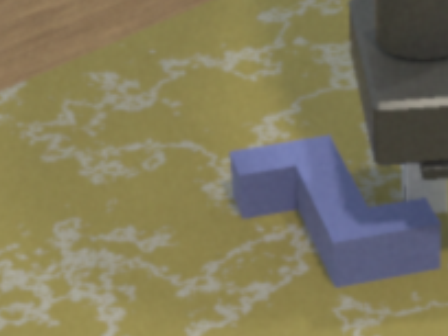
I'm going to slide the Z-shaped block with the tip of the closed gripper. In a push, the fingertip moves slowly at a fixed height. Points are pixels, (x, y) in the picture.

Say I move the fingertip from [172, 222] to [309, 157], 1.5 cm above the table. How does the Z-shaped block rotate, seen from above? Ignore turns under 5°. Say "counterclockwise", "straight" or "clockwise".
clockwise
